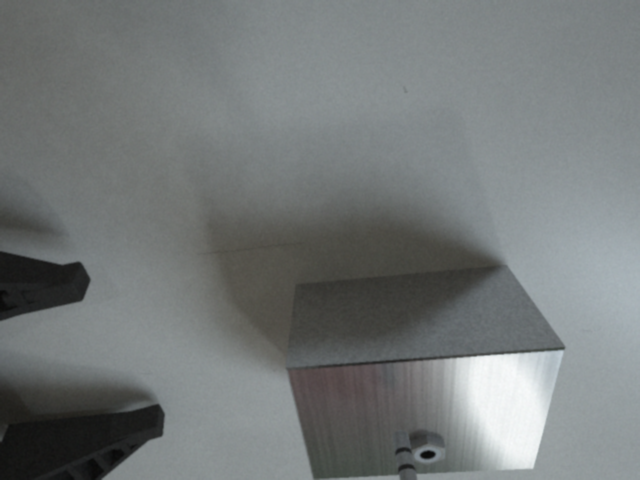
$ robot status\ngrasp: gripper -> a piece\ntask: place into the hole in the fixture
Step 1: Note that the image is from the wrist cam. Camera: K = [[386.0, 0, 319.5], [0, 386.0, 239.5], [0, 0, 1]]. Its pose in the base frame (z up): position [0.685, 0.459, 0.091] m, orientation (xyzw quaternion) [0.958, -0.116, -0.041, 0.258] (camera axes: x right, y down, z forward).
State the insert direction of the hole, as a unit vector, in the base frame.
[0.00, 0.00, -1.00]
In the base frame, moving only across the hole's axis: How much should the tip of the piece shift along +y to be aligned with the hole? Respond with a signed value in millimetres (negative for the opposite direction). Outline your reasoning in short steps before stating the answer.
Move right ≈ 5.4 mm, along [1.00, -0.01, 0.00]
Move farther from the camera ≈ 17.3 mm, along [-0.01, -1.00, 0.00]
y: 5.4 × -0.01 + 17.3 × -1.0 = -17.4 mm
Answer: -17.4
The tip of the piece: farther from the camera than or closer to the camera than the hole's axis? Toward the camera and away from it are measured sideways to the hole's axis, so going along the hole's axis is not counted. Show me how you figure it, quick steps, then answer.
Tip at x=399, y=433, hole at x=427, y=454
Gap along the axis ≈ 4.6 mm
Pushed straight in, it lands at x=396, y=415
Its miss has a component of 43.1 px closer to the camera
Scale that way ≈ 2.5 px/mm
Offset = 43.1 / 2.5 = 17.2 mm
Answer: closer
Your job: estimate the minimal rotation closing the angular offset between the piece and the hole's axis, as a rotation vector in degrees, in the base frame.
[0, -1, 0]
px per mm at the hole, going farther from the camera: 2.3
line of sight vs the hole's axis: 60°
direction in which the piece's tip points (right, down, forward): [0.00, -0.50, 0.87]
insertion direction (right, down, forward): [0.02, -0.50, 0.86]
